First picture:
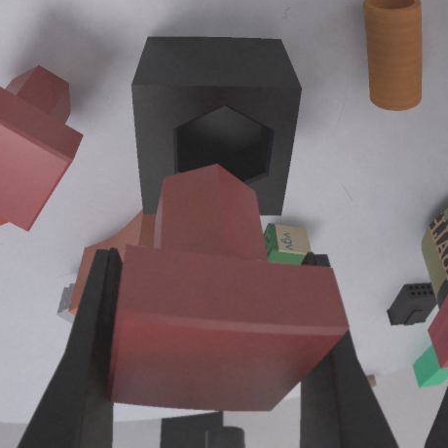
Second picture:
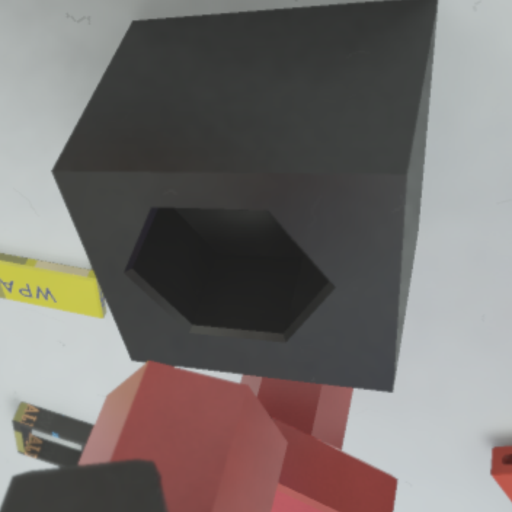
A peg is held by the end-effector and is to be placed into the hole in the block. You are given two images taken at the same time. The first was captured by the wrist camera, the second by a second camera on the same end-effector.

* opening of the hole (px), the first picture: (222, 153)
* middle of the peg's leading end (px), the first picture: (204, 204)
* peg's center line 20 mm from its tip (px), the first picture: (207, 265)
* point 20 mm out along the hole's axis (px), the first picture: (225, 198)
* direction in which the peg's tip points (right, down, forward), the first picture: [-0.03, -0.60, 0.80]
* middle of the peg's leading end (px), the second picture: (194, 418)
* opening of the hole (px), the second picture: (223, 279)
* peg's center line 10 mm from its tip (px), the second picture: (174, 478)
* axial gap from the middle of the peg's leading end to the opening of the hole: 22 mm
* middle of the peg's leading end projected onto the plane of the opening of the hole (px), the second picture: (231, 302)
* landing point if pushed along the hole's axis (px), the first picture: (204, 154)
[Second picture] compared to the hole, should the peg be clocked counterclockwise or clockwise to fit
counterclockwise
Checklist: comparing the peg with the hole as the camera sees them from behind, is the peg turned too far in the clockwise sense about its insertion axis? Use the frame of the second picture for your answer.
Yes
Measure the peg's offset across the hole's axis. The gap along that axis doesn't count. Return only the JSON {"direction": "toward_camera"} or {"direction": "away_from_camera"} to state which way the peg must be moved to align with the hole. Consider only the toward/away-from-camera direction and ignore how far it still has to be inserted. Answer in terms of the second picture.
{"direction": "toward_camera"}
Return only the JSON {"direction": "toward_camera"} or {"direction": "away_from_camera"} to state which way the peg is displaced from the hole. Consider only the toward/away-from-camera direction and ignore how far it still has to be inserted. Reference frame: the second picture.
{"direction": "away_from_camera"}
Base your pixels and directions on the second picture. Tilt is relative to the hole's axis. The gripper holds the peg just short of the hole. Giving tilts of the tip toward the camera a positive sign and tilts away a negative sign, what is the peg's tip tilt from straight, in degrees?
-2°
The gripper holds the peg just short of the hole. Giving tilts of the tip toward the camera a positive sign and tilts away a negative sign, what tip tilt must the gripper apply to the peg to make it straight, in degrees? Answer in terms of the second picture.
+2°
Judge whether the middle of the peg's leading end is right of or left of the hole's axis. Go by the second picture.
right
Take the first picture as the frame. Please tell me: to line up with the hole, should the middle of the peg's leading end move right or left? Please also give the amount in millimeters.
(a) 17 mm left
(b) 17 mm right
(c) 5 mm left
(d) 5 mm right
d
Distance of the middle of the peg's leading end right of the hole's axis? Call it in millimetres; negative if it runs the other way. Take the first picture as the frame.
-5
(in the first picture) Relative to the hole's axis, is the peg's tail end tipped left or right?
right
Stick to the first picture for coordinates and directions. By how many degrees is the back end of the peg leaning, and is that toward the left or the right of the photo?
2°, toward the right.
